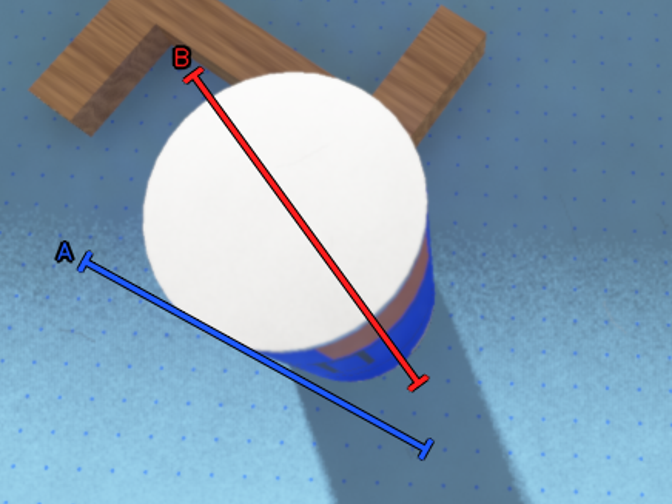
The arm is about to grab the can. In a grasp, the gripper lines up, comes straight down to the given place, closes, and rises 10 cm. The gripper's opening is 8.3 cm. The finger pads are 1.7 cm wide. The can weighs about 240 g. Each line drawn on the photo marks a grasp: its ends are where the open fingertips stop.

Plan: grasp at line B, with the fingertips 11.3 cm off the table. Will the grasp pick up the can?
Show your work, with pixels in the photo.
Open fingertips: [193, 75] and [418, 383]
Way in: clear.
The fingers overlap it by 2.1 cm from their tips.
Width at the pads: 5.2 cm
Once gripped, the pads press on it head-on.
Weight: about 240 g
Center of mass: [329, 262], 0.1 cm horizontally from the middle of where it's gripped
The pads can hold that.
Answer: Yes.
